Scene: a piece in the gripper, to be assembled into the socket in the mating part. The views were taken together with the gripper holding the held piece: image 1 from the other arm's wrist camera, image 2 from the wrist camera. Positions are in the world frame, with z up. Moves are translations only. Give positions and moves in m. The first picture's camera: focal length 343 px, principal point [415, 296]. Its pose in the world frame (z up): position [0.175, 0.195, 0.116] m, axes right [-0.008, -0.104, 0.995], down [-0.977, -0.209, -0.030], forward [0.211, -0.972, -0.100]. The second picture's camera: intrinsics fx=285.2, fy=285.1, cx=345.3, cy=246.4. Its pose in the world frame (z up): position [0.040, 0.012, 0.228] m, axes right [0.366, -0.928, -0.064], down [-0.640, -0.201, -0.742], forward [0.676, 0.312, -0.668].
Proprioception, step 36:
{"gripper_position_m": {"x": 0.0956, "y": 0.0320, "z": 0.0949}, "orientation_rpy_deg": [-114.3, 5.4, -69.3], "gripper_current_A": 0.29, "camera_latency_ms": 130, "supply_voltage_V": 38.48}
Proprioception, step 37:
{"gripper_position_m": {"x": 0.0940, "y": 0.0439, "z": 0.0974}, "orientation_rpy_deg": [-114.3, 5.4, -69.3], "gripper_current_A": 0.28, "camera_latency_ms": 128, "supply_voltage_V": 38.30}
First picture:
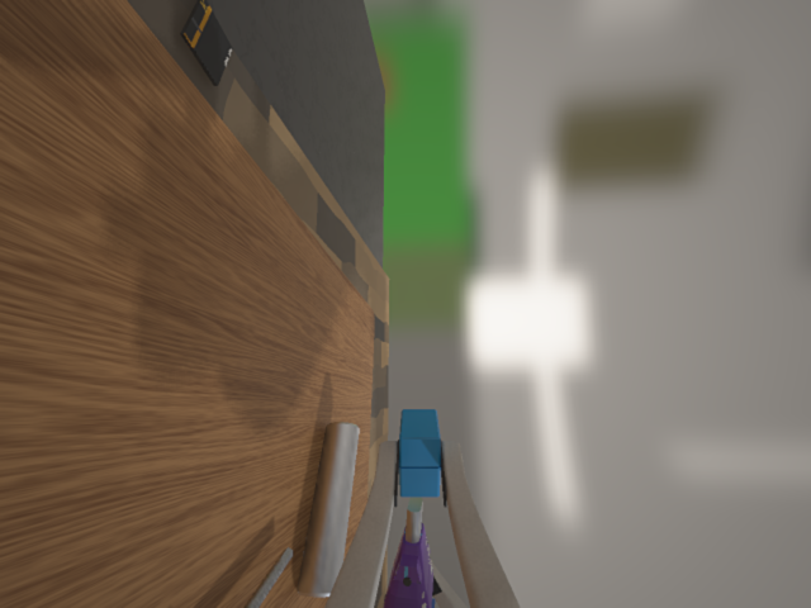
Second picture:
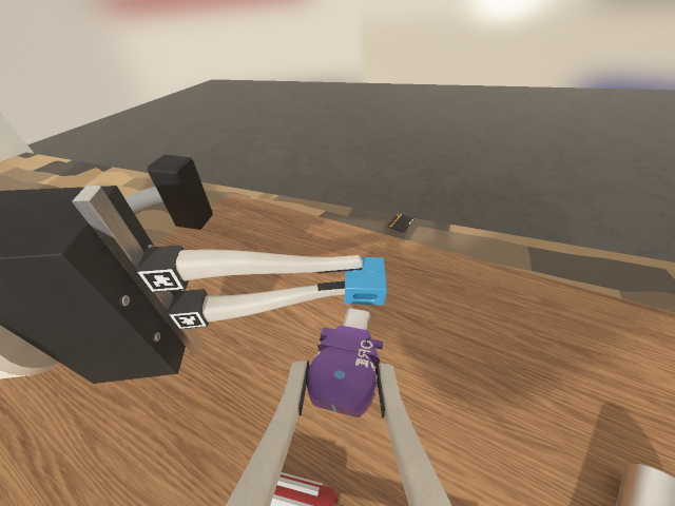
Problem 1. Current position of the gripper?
{"x": 0.0940, "y": 0.0439, "z": 0.0974}

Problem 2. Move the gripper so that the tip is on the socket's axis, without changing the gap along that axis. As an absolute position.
{"x": 0.0953, "y": 0.0403, "z": 0.0987}

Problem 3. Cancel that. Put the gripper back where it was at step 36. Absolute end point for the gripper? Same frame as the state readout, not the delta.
{"x": 0.0956, "y": 0.0320, "z": 0.0949}
